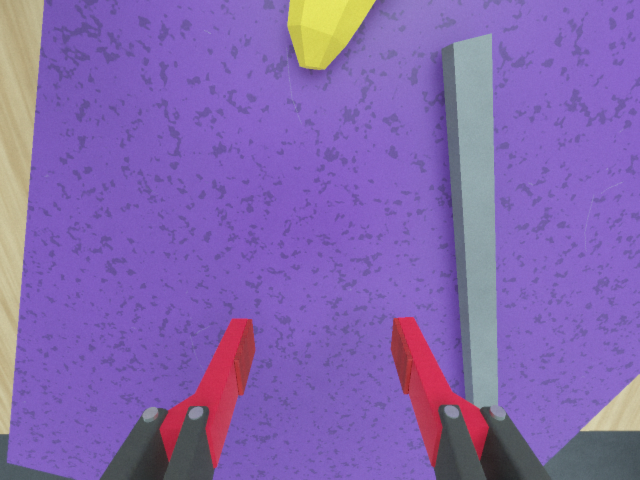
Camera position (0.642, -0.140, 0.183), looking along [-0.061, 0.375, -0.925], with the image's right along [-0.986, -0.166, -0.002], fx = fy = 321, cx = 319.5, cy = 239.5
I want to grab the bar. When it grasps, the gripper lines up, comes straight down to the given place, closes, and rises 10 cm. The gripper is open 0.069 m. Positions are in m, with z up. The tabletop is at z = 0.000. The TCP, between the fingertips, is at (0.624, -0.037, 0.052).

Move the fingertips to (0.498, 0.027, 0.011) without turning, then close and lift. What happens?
It's held firmly, and lifts cleanly.

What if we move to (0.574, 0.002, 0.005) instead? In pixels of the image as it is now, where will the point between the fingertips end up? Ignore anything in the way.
(383, 344)

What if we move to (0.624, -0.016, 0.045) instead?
(316, 355)
